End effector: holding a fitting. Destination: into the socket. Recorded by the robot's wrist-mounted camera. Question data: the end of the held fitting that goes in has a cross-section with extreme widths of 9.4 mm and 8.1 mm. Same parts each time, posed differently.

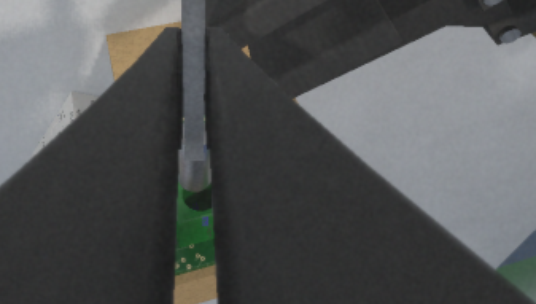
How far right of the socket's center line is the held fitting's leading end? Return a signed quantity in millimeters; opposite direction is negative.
-1

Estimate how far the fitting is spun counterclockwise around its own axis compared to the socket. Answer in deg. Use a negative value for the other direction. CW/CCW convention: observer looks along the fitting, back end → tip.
-15

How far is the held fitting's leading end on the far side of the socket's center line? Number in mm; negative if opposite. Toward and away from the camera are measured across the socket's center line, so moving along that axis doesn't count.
-1

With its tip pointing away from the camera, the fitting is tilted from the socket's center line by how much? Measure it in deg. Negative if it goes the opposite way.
-7
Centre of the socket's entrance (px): (200, 193)

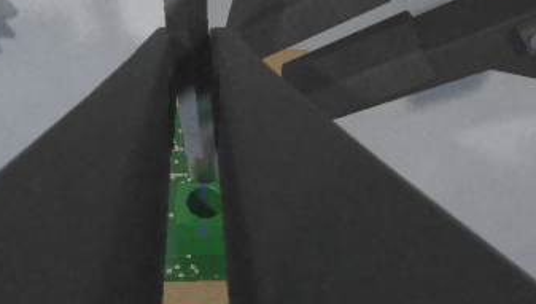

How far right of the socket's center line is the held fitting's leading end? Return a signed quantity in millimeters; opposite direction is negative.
0

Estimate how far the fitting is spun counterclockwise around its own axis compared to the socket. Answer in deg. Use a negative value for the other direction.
-21

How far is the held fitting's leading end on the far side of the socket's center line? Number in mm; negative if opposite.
2

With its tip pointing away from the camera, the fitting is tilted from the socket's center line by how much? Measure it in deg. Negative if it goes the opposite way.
5
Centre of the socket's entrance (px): (205, 201)

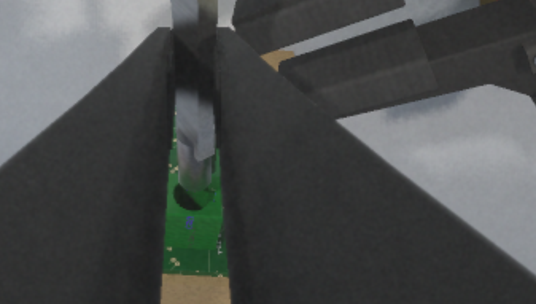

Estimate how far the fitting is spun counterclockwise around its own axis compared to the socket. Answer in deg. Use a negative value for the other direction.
30

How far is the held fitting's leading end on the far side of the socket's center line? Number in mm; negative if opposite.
0
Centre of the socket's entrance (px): (192, 193)

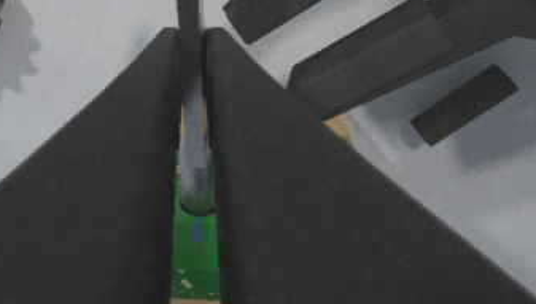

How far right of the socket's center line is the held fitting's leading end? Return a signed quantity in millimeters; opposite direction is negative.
0

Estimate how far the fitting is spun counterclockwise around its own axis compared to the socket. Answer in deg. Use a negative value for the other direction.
0

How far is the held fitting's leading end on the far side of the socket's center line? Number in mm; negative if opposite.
0

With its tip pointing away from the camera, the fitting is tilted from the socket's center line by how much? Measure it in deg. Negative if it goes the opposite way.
0
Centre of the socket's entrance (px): (200, 201)

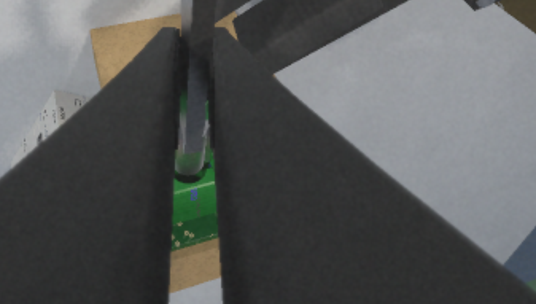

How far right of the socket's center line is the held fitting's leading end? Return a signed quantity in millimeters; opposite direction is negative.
0

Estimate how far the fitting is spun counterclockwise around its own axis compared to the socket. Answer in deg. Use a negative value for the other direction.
-7

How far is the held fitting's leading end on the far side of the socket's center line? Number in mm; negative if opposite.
0

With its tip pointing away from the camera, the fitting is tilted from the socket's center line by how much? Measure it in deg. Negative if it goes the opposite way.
6
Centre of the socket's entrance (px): (188, 167)

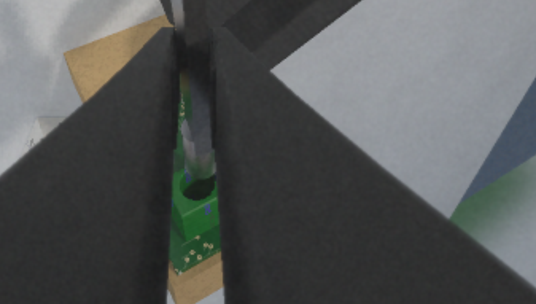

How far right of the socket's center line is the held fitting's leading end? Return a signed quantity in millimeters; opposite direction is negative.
2

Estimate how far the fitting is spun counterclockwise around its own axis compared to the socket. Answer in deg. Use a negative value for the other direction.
-12

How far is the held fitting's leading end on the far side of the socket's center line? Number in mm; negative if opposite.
0

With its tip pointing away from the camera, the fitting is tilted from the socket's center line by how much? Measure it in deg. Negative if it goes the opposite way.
1
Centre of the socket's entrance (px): (196, 183)

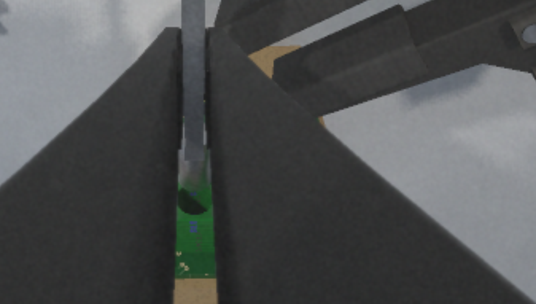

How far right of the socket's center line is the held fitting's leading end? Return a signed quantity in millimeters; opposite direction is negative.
0

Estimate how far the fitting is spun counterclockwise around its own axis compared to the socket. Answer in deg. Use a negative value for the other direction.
0

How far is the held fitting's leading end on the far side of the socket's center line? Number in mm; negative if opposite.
0

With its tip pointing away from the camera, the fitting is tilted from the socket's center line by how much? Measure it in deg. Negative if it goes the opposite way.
0
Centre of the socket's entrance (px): (194, 198)

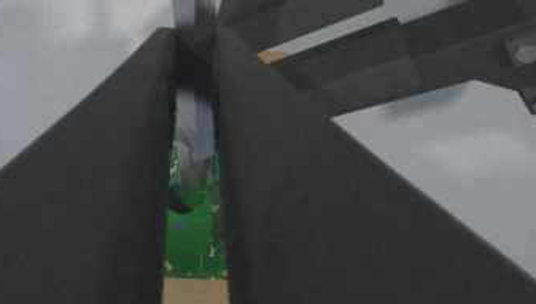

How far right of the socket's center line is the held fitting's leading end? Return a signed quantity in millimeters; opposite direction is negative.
3

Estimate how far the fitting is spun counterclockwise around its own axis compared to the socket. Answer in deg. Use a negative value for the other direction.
25

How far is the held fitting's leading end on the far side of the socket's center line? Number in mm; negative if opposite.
0

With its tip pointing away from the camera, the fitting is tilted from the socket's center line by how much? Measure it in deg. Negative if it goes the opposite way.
1
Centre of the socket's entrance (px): (182, 197)
